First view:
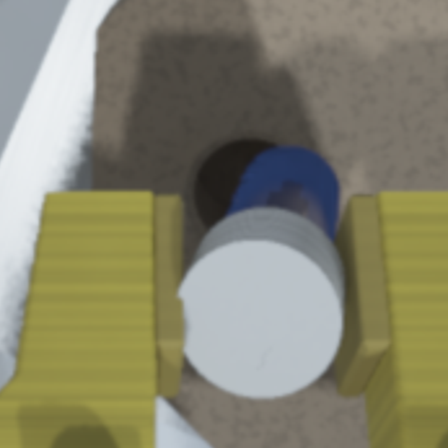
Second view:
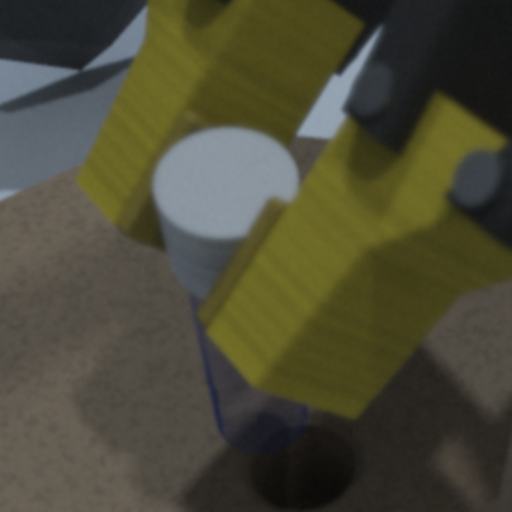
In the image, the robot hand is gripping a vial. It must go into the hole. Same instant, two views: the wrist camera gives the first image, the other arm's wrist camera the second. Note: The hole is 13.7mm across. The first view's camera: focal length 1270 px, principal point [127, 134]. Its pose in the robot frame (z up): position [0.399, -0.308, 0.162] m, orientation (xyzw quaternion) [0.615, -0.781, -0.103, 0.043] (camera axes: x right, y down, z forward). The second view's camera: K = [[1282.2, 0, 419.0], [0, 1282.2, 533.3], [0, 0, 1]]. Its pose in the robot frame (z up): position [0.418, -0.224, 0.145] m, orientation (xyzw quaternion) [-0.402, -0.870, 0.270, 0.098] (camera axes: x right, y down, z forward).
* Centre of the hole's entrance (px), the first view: [250, 196]
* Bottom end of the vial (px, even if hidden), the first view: [290, 192]
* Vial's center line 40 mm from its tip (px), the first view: [259, 311]
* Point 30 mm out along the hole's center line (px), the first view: [261, 276]
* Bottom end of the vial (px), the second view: [262, 418]
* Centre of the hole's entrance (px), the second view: [301, 461]
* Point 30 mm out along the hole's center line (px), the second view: [267, 296]
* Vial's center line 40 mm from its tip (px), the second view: [228, 196]
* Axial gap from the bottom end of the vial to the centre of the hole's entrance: 6.3 mm
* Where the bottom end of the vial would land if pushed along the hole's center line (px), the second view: [269, 448]
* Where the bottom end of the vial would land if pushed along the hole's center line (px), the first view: [287, 178]
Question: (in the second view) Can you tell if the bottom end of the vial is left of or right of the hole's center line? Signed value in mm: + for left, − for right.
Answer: 3.6
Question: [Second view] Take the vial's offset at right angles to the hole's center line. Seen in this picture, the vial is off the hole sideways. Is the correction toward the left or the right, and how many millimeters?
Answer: Toward the right, 3.6 mm
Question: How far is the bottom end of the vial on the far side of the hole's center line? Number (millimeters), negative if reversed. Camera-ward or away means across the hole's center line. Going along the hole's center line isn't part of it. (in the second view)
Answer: 3.2
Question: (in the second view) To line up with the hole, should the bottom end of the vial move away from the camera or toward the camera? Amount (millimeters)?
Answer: Toward, 3.2 mm
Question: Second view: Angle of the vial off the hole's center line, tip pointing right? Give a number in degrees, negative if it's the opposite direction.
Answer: -3
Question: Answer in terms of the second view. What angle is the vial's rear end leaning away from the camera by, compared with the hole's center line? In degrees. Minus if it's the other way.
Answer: -7
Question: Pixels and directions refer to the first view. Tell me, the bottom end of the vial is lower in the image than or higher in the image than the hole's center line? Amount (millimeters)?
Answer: Higher, 2.2 mm
